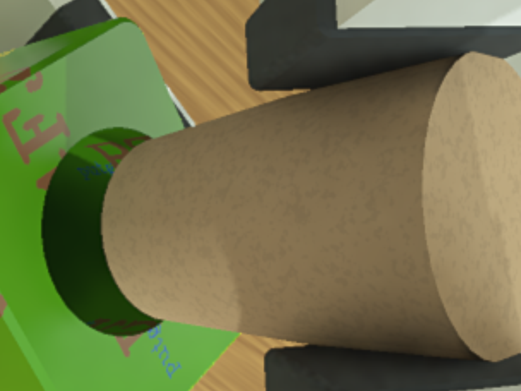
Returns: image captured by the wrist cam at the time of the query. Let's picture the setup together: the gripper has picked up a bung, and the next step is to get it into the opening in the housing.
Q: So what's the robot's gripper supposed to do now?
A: It's lined up and straight, so push it straight in.

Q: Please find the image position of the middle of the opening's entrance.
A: (127, 231)

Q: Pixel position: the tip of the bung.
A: (172, 228)

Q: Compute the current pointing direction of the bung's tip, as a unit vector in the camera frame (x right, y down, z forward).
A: [-0.75, 0.05, 0.66]

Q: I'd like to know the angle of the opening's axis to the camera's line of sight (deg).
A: 42°

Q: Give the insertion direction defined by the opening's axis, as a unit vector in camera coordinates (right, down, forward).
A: [-0.75, 0.04, 0.66]

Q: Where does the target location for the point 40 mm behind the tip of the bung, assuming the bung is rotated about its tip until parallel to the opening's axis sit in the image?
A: (468, 211)

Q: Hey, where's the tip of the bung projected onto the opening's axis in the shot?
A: (172, 229)

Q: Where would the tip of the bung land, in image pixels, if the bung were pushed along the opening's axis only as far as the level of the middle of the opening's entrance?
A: (127, 231)
